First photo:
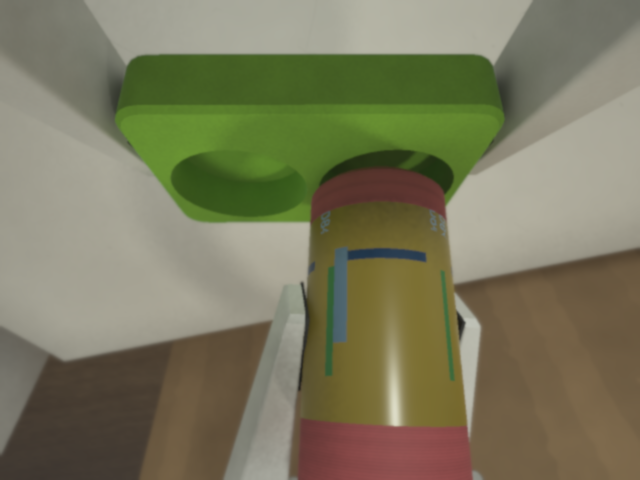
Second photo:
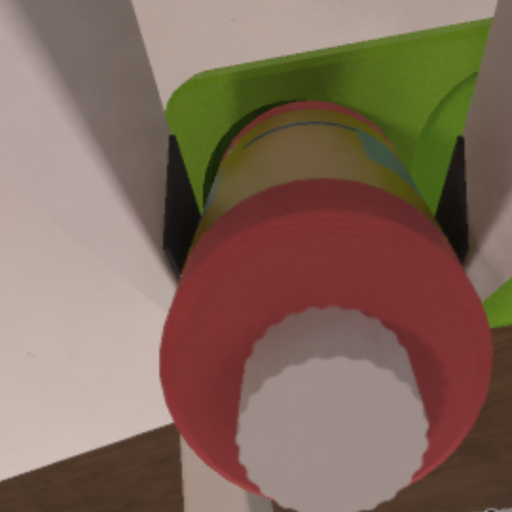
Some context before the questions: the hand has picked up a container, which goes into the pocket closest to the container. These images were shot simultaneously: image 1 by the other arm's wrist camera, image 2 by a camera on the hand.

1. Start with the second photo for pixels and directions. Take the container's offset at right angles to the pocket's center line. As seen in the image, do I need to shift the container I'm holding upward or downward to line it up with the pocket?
downward

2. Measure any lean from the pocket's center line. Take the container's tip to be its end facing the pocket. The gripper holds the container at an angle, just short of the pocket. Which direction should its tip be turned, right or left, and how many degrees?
Right, 2 degrees

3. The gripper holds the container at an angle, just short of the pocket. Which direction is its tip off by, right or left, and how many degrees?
Left, 2 degrees

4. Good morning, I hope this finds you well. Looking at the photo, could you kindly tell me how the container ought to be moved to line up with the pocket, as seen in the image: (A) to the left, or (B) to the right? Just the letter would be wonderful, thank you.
A

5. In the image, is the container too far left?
No

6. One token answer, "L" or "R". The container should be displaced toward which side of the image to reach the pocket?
L
